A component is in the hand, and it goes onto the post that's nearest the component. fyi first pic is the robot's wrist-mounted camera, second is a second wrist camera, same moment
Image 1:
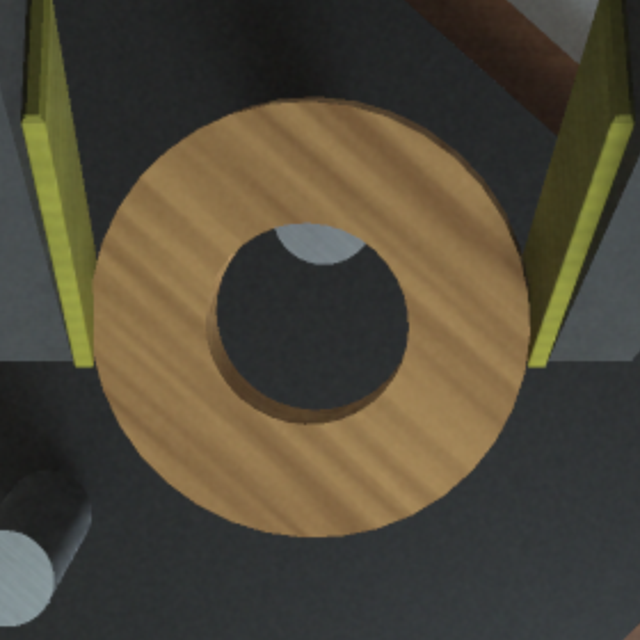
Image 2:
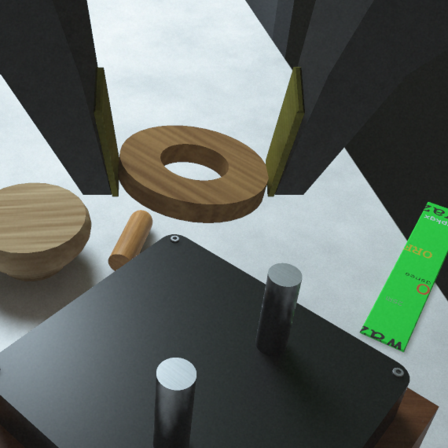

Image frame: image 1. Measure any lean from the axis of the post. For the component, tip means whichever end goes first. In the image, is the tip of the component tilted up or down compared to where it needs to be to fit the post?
up
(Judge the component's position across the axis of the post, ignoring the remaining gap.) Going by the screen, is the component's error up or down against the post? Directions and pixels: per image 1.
The error is down on the screen.
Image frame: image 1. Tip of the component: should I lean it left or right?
Left.
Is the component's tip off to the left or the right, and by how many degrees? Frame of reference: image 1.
The right, 5.9°
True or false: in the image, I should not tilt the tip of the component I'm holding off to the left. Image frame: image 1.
False
